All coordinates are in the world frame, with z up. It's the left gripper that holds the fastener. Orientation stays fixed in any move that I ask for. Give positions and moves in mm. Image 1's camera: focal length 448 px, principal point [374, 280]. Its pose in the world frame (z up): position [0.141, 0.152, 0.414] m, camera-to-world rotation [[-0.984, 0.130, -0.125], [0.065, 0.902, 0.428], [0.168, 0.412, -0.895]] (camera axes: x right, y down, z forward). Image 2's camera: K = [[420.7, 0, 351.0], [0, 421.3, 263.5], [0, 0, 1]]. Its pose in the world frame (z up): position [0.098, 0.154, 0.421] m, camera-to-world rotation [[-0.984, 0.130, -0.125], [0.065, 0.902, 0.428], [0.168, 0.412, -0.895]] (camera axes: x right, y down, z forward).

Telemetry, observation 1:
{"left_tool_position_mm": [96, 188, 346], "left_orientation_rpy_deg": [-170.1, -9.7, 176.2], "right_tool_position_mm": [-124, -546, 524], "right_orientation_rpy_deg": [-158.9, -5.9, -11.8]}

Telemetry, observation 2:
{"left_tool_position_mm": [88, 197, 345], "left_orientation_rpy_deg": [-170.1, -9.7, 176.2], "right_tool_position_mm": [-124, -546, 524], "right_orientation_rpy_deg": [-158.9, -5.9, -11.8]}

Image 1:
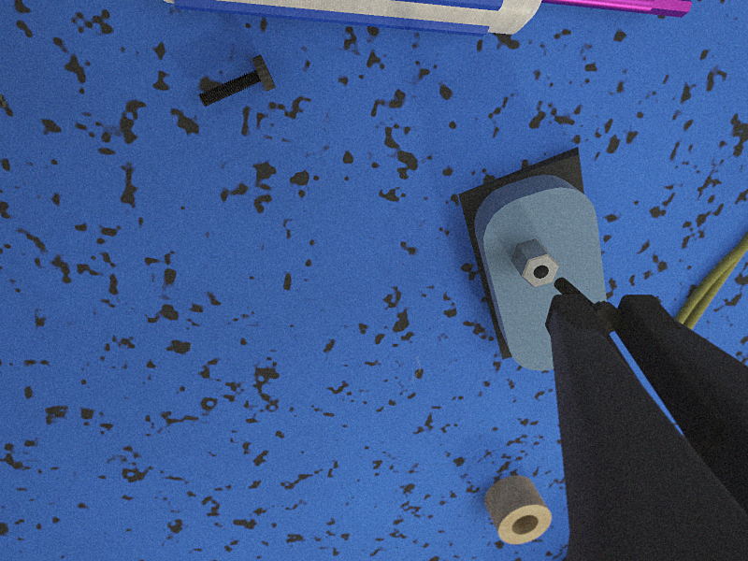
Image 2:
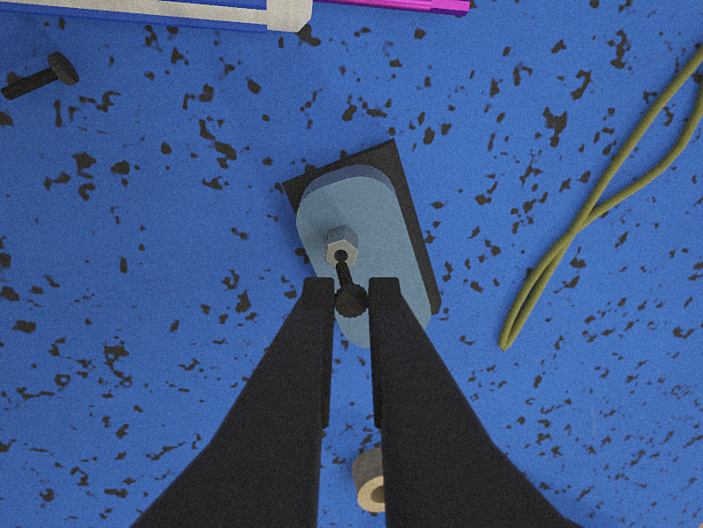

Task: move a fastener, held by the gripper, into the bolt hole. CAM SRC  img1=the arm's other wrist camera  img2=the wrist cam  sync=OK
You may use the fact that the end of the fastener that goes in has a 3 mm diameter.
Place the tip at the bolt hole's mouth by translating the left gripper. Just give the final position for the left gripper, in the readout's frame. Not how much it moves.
[87, 199, 335]
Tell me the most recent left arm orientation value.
[-170.1, -9.7, 176.2]
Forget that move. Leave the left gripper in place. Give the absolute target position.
[88, 197, 345]
